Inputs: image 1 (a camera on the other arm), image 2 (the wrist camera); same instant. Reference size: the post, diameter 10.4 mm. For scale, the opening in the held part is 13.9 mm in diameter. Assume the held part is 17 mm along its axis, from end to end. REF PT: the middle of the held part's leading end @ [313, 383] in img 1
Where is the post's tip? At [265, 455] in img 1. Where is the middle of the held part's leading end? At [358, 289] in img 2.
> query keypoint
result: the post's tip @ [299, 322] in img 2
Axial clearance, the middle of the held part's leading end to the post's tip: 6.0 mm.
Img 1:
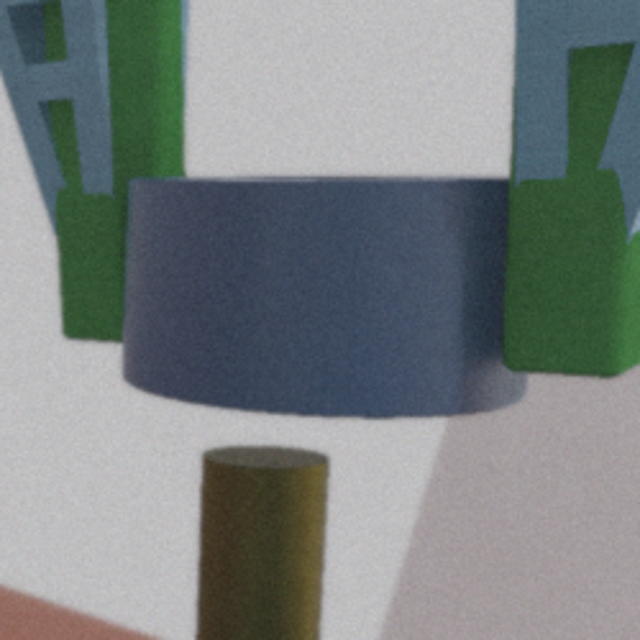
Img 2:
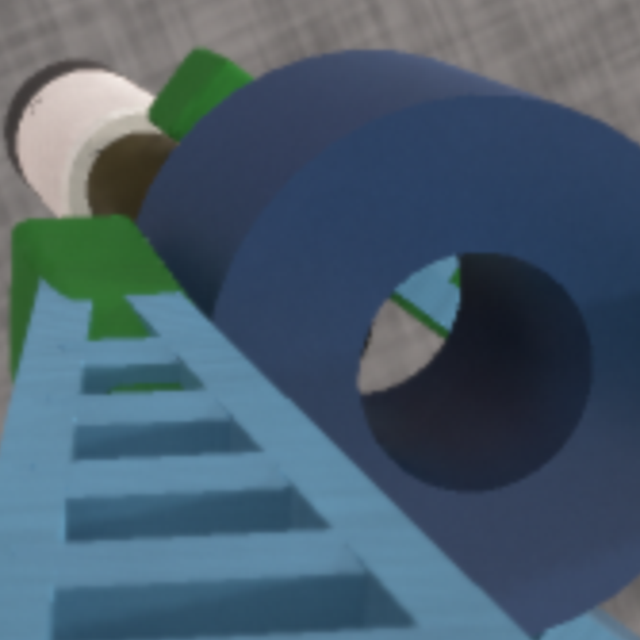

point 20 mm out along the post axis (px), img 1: [275, 216]
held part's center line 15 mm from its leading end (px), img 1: [327, 203]
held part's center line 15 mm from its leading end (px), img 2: [460, 361]
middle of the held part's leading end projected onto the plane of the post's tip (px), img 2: [327, 267]
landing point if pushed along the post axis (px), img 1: [309, 452]
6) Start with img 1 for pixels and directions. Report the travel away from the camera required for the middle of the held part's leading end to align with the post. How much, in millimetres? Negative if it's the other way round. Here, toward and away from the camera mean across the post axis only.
-2.4
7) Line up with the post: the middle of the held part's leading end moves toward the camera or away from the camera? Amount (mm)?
toward, 2.4 mm
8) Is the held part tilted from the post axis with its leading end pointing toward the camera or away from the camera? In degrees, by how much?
away, 2°
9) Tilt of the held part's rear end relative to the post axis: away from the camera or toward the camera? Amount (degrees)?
toward, 2°
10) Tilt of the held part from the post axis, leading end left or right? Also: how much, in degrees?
left, 1°
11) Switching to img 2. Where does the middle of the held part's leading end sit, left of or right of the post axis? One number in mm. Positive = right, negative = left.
2.0
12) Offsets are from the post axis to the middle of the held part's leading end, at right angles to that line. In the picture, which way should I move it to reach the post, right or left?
left
